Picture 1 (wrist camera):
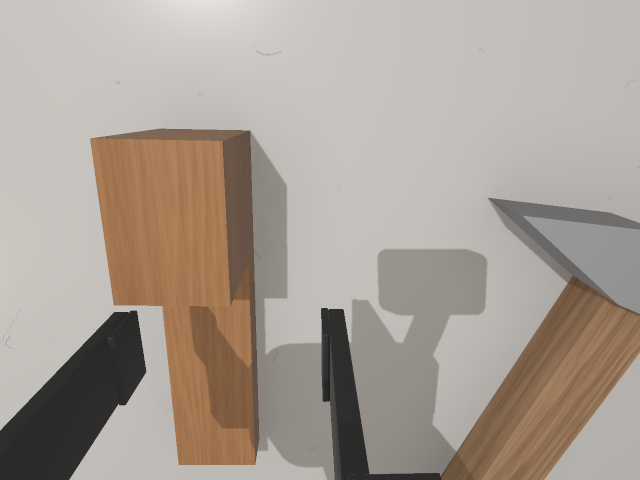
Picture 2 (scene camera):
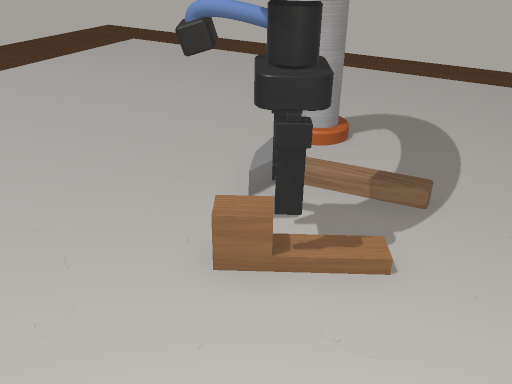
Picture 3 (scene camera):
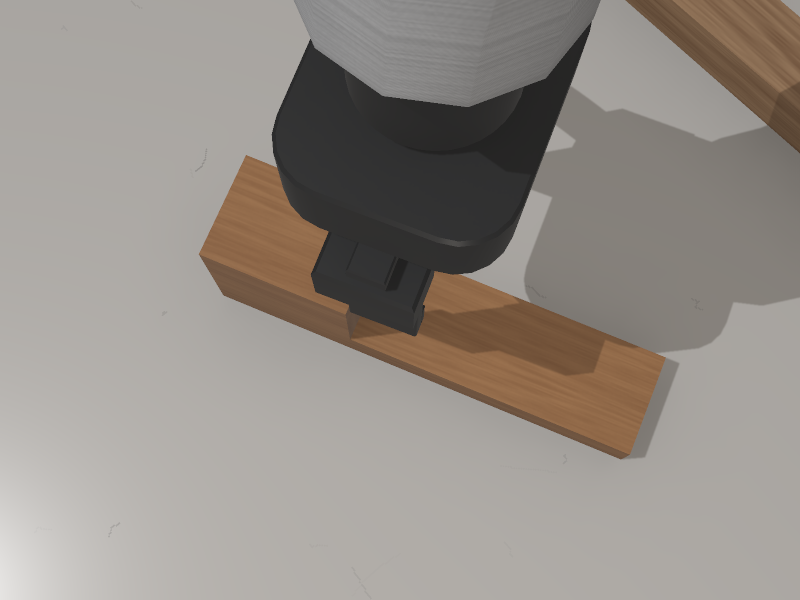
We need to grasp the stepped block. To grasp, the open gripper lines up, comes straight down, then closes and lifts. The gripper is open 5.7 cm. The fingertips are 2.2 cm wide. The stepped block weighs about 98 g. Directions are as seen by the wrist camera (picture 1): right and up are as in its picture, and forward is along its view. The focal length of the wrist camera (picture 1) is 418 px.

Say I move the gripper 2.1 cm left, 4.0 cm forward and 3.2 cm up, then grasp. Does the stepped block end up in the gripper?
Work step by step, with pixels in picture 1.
Open fingertips: (133, 241) and (271, 239)
Their height above the table: 0.8 cm
Way in: clear.
The fingers overlap it by 4.7 cm from their tips.
Width at the pads: 3.6 cm
Once gripped, the pads press on it head-on.
Weight: about 98 g
Center of mass: (201, 273), 0.9 cm horizontally from the middle of where it's gripped
The pads can hold that.
Answer: Yes
